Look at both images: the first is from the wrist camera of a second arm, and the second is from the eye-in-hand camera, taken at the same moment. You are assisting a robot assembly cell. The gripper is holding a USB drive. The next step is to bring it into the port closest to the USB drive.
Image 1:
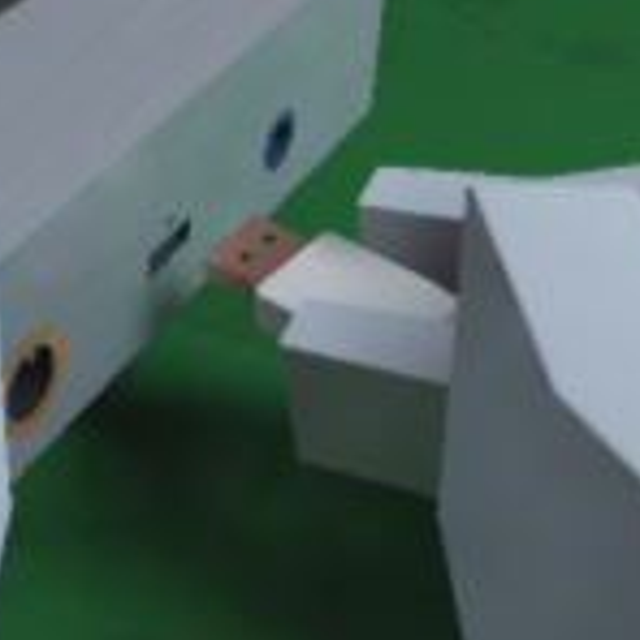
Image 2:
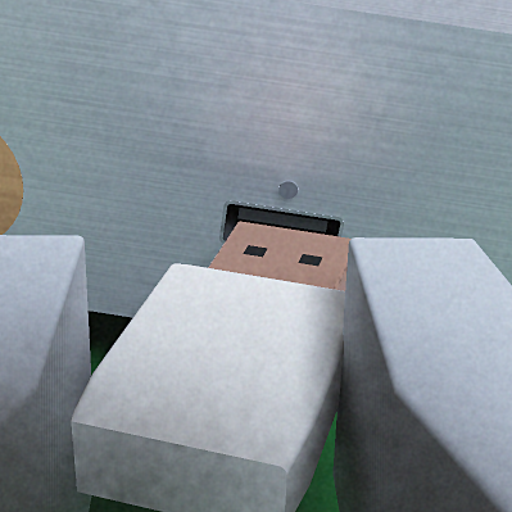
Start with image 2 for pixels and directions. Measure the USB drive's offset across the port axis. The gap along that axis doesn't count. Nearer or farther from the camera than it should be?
nearer

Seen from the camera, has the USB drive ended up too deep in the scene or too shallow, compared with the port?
Too shallow

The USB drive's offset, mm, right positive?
1.7 mm

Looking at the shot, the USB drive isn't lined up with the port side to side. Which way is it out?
Right

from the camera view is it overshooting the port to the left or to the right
to the right

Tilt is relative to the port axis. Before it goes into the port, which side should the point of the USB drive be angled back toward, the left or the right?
It should be angled back toward the left.

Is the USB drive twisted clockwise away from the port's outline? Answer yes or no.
No

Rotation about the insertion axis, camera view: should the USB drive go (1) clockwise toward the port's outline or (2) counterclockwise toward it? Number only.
1

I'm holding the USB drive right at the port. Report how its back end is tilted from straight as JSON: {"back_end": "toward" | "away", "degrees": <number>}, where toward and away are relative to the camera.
{"back_end": "toward", "degrees": 2}
